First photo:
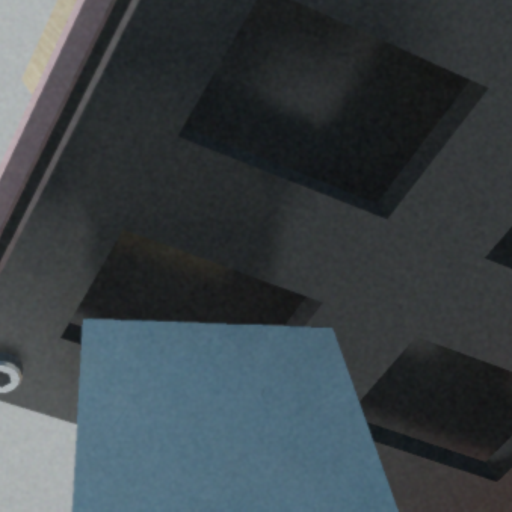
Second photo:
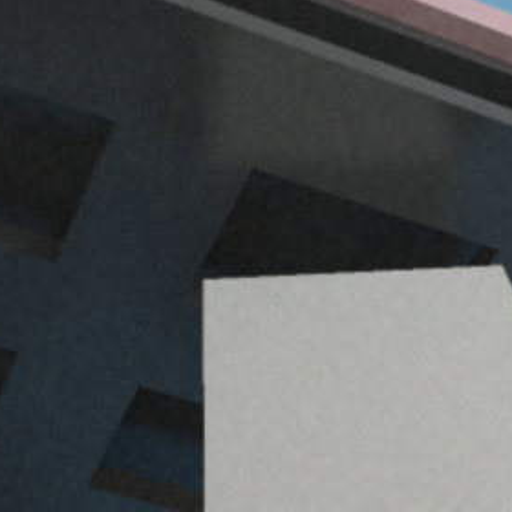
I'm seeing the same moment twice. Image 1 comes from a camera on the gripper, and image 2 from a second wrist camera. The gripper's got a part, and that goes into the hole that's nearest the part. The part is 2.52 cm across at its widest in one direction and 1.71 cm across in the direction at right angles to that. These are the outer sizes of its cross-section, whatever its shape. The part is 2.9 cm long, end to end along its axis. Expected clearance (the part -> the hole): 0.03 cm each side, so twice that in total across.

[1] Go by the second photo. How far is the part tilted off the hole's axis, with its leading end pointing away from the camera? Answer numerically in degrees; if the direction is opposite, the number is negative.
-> +2
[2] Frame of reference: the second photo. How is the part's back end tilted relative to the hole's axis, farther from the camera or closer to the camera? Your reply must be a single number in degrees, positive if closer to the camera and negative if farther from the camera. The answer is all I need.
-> +2
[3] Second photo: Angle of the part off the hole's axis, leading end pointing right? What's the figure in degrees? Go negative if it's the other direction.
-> -2
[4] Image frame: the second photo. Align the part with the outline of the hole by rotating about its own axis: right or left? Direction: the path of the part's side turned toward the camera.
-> Right
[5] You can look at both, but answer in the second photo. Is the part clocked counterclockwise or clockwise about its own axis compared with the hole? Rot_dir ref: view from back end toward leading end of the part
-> Counterclockwise
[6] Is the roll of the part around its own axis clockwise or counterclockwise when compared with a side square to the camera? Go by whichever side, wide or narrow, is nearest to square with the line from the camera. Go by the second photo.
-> Clockwise
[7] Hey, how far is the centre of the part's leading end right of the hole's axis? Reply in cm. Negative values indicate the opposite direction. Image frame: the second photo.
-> 0.00
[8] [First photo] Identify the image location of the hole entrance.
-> [189, 320]
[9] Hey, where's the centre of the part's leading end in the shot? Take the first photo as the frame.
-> [199, 375]
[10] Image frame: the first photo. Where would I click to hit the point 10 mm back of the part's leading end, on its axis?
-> [211, 467]
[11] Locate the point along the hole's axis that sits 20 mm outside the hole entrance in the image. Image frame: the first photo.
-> [220, 490]
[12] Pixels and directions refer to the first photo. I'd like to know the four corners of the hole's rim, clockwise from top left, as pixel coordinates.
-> [123, 229], [323, 302], [247, 399], [60, 338]
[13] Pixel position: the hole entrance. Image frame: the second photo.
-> [339, 276]
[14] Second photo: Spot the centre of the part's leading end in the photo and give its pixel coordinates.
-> [349, 342]
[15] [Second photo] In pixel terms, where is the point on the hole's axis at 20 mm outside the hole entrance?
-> [371, 481]
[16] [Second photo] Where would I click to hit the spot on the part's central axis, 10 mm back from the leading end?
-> [371, 447]
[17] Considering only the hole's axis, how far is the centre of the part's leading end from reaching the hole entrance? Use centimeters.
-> 0.76 cm
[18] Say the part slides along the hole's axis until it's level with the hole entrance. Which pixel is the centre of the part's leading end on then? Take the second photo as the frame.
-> [339, 276]
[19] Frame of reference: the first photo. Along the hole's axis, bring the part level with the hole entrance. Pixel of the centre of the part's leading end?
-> [189, 320]
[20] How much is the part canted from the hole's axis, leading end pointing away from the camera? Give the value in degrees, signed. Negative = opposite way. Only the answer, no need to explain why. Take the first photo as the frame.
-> -2
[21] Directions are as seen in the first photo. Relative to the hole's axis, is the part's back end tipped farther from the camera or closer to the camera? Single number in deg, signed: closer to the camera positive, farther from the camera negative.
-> -2
